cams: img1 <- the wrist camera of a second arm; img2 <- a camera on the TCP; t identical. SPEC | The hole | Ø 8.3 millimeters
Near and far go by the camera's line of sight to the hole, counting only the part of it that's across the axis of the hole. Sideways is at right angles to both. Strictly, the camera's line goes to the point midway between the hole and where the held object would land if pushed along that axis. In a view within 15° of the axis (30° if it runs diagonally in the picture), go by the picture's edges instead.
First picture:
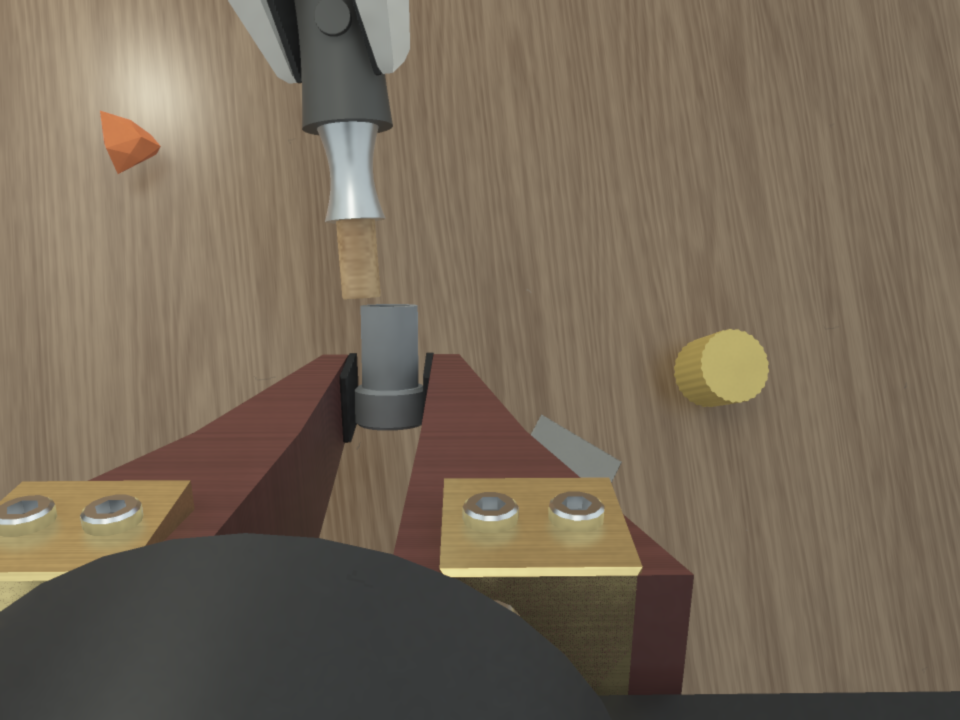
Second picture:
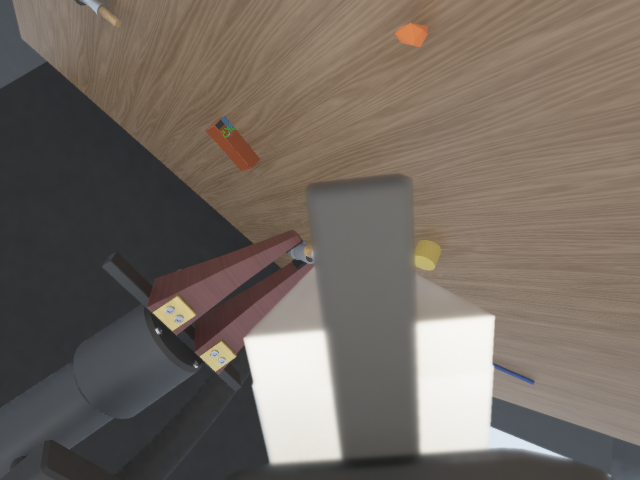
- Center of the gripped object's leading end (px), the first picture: [361, 298]
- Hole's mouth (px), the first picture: [389, 305]
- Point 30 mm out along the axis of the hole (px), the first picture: [386, 151]
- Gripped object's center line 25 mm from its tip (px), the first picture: [351, 170]
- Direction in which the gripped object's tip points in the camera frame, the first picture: [0.07, 0.99, 0.10]
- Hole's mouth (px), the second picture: [311, 256]
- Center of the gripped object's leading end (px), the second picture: [308, 250]
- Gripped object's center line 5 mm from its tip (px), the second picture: [312, 251]
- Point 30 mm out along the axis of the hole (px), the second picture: [335, 267]
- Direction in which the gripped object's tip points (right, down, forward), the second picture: [-0.52, -0.13, 0.84]
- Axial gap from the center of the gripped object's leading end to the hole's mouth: 1.5 mm
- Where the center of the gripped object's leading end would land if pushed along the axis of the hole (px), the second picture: [307, 250]
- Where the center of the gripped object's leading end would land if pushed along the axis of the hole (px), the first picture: [361, 305]

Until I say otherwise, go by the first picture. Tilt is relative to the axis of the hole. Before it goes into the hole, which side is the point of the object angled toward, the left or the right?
It's angled toward the right.

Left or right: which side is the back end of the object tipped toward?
Left

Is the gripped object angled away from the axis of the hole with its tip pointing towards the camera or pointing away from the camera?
Towards

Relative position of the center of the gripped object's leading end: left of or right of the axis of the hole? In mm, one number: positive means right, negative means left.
-5.4

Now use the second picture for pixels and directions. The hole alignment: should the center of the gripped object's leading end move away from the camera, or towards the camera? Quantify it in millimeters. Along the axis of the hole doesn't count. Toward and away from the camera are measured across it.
4.8 mm away
